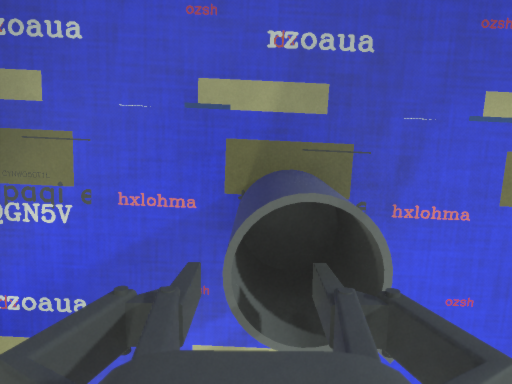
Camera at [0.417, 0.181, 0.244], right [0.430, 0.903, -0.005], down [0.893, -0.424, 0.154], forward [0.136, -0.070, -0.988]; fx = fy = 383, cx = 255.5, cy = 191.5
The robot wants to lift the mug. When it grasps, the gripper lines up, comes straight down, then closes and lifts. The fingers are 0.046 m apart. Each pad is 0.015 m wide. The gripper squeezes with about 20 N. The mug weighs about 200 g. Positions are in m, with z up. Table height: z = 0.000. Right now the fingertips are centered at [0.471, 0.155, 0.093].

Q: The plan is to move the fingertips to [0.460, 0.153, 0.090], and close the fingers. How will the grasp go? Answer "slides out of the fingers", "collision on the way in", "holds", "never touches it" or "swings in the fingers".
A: holds
